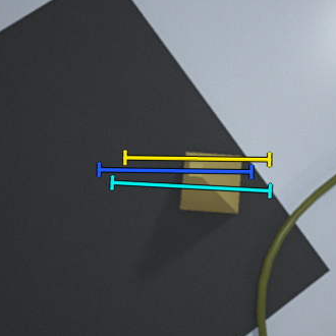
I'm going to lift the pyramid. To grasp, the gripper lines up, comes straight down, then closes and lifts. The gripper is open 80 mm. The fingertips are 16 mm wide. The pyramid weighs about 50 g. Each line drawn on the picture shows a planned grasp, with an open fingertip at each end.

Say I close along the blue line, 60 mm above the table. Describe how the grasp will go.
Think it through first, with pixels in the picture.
Open fingertips: (99, 169) and (251, 171)
Way in: clear.
The fingers overlap it by 24 mm from their tips.
Width at the pads: 16 mm
Once gripped, the pads press on it about 10° from head-on.
Weight: about 50 g
Center of mass: (208, 179), 1 mm horizontally from the middle of where it's gripped
The pads can hold that.
Answer: It's held firmly, and lifts cleanly.
